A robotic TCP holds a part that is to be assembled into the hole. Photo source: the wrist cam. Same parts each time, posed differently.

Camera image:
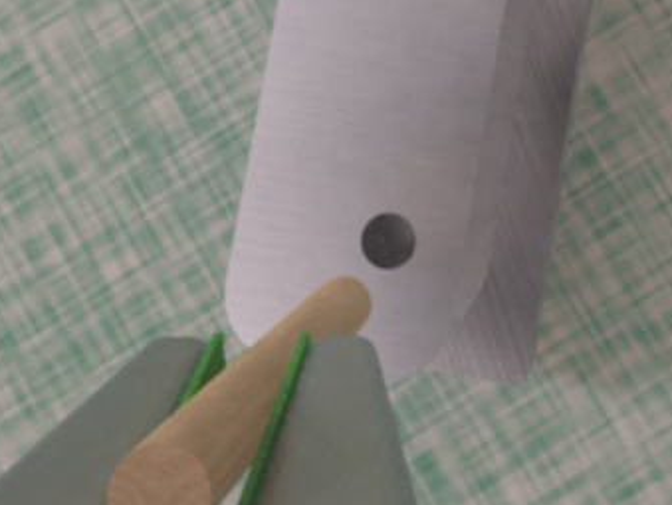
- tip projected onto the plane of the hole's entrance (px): (388, 266)

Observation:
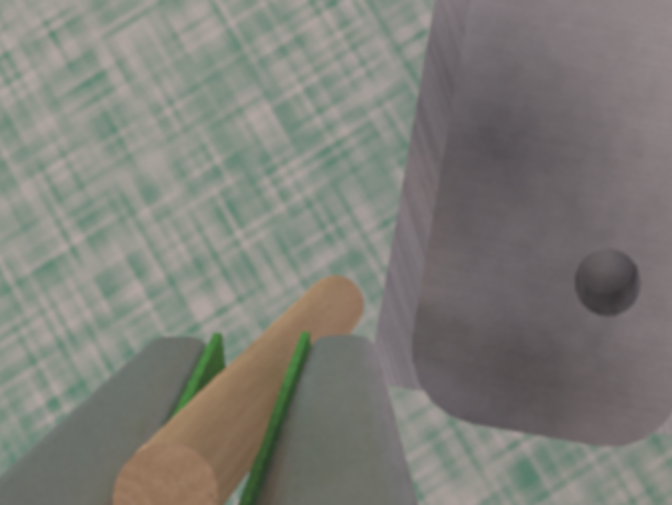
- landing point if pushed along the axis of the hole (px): (336, 303)

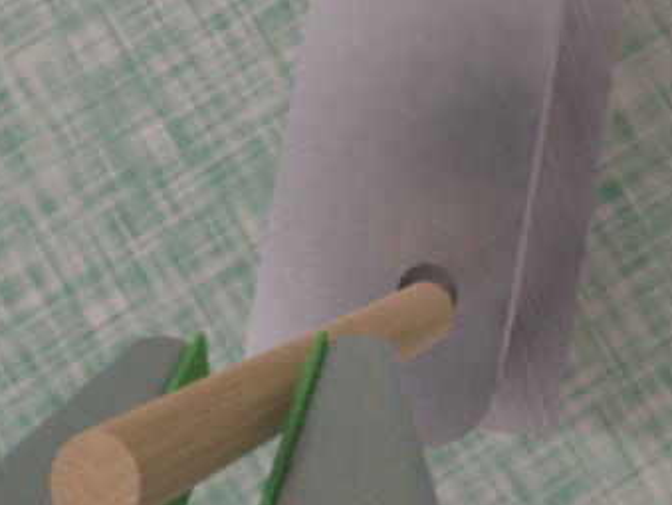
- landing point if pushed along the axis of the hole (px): (438, 291)

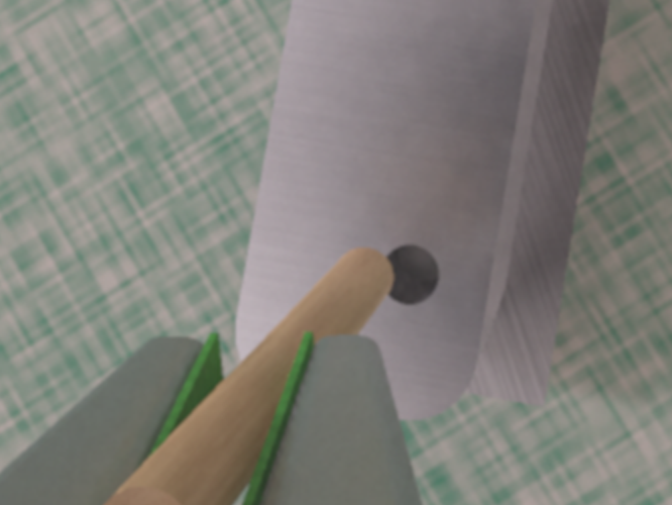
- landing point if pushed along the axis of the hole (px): (390, 247)

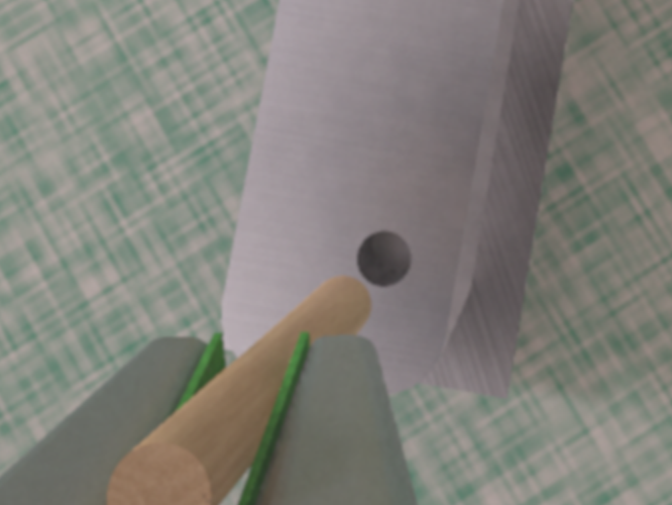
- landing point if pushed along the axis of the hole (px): (383, 261)

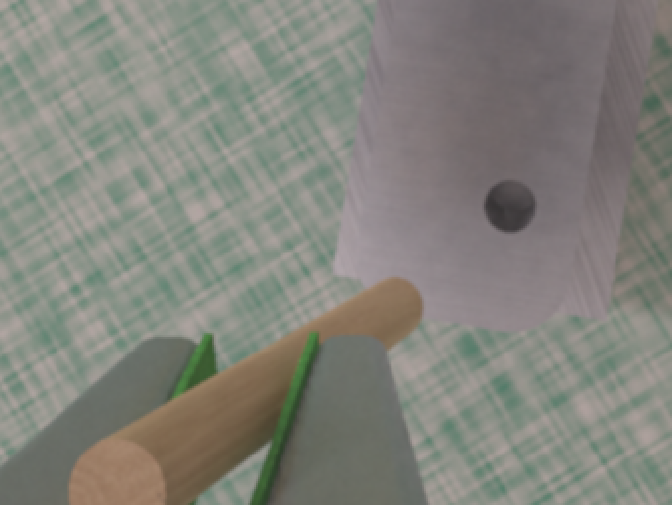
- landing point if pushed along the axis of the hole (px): (434, 226)

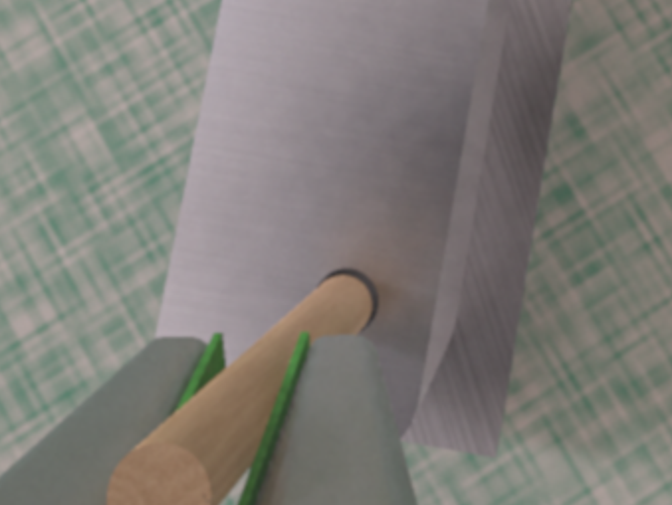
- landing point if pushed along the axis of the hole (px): (345, 302)

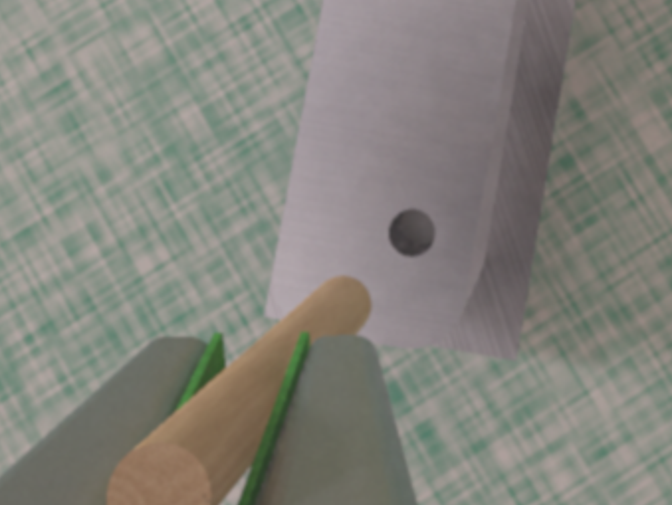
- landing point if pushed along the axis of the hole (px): (411, 233)
